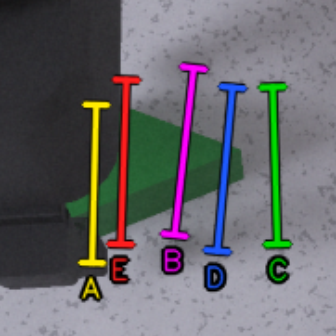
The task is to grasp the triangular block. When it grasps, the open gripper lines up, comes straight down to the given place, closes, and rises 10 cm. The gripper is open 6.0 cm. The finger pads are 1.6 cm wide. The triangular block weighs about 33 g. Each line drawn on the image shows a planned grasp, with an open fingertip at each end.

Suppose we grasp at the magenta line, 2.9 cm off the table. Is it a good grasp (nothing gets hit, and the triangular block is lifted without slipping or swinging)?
No.
